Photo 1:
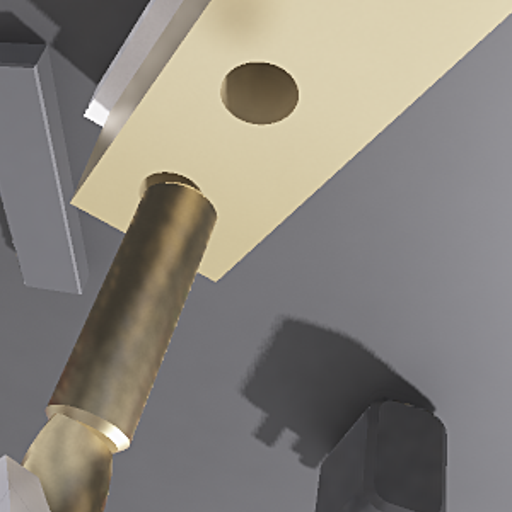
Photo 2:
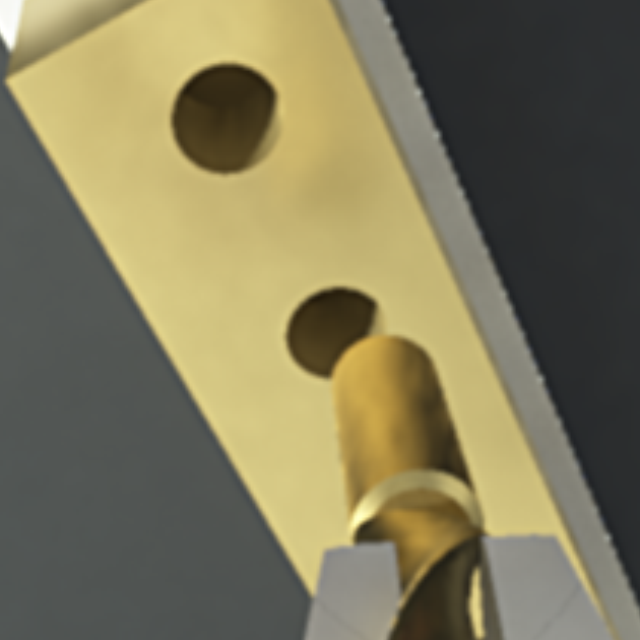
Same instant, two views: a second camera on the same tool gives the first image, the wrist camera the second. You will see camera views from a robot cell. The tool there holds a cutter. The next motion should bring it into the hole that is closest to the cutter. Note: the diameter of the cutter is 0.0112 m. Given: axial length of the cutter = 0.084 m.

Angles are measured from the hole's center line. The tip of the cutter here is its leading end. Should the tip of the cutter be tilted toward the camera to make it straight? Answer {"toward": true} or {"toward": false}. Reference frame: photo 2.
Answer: {"toward": true}
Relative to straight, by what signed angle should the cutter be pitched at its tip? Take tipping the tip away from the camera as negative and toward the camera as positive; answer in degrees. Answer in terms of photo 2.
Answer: +10.2°
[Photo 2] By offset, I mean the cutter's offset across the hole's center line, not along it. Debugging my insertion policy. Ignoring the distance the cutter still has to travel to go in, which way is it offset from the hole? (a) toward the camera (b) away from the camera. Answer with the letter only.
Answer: a
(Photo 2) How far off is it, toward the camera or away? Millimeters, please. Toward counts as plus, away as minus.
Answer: +6 mm
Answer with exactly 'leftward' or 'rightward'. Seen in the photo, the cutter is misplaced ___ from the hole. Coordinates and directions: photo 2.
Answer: rightward
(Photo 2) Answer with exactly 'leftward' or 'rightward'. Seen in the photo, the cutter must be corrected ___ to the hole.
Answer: leftward
